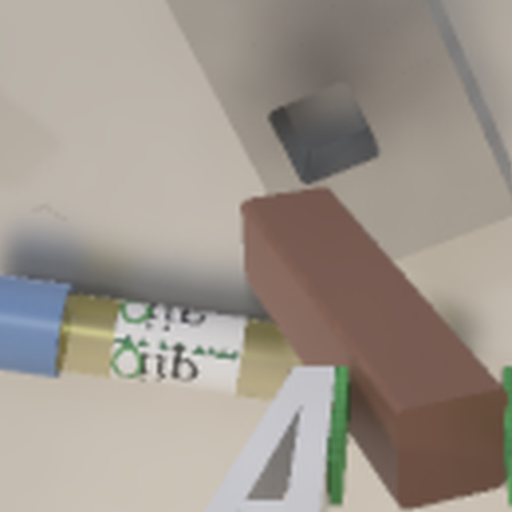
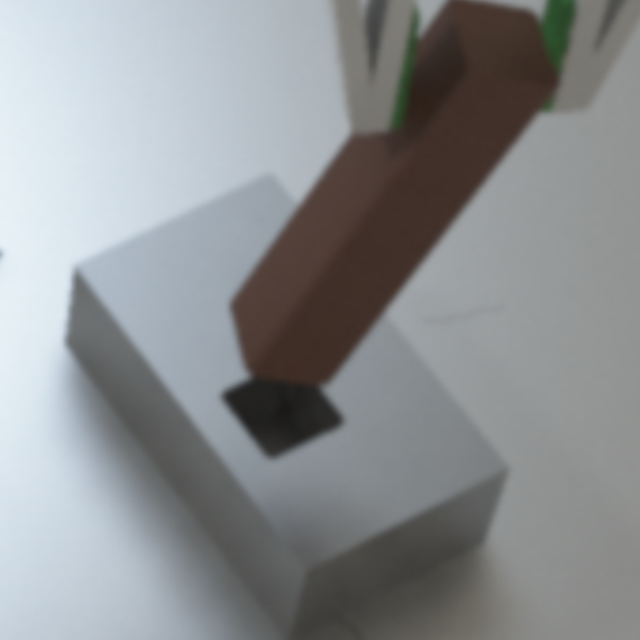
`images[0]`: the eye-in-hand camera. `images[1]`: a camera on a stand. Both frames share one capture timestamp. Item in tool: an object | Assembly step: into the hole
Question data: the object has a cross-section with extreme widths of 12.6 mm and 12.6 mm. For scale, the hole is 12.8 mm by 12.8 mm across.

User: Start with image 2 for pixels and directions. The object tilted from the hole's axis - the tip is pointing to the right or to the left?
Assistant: Left
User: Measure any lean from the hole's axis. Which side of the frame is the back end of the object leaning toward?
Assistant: Right
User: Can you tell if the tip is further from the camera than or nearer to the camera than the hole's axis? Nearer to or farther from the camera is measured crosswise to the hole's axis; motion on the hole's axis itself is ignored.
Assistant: Nearer
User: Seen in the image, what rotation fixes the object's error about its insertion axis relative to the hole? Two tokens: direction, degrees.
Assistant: anticlockwise 23
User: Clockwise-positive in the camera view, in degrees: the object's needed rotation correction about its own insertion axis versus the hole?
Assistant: -23°
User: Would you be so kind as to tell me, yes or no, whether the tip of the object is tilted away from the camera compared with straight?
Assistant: No
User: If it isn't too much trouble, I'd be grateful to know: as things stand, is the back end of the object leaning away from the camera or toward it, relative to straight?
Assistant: Away
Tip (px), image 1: (288, 235)
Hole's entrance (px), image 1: (324, 134)
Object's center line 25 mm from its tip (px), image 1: (350, 316)
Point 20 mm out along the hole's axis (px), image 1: (319, 195)
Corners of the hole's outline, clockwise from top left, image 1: (265, 113), (346, 79), (383, 155), (303, 187)
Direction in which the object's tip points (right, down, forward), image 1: [-0.37, -0.44, 0.82]
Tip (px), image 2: (279, 343)
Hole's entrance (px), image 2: (282, 408)
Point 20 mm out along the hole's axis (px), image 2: (302, 320)
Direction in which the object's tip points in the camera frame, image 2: [-0.35, 0.52, 0.78]
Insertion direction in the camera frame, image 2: [-0.01, 0.48, 0.87]
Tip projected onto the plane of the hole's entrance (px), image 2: (258, 440)
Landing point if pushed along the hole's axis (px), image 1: (296, 165)
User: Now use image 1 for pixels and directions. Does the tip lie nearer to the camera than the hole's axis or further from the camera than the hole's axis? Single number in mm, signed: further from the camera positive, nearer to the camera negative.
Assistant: 5
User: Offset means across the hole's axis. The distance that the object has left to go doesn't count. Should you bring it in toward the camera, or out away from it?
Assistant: In toward the camera
